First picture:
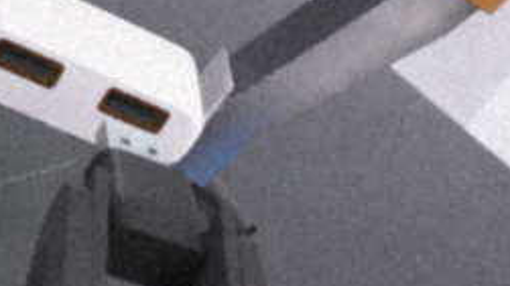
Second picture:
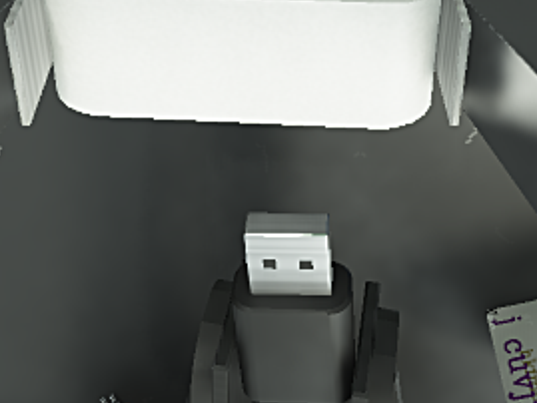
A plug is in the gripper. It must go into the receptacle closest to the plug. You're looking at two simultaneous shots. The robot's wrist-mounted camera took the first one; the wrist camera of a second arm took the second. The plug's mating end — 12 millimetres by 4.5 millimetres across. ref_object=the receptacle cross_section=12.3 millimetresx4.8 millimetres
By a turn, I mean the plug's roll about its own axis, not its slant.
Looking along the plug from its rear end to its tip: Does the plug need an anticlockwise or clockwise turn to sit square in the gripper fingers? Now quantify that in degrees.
anticlockwise, 6°
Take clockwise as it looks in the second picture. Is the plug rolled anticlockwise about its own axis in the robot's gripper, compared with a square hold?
yes
